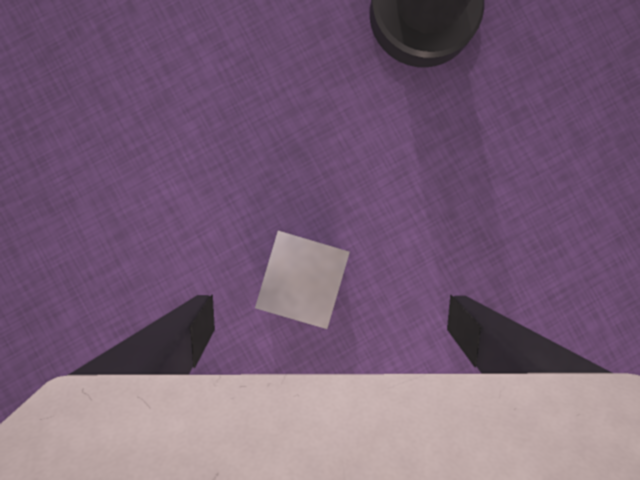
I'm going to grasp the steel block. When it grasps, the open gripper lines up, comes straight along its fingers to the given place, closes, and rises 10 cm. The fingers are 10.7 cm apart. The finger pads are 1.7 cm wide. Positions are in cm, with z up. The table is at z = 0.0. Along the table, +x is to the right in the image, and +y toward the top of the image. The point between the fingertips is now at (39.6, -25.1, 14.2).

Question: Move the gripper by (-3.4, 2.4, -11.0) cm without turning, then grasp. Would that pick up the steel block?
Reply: Yes.

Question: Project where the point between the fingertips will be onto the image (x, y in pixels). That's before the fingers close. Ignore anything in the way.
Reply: (278, 254)
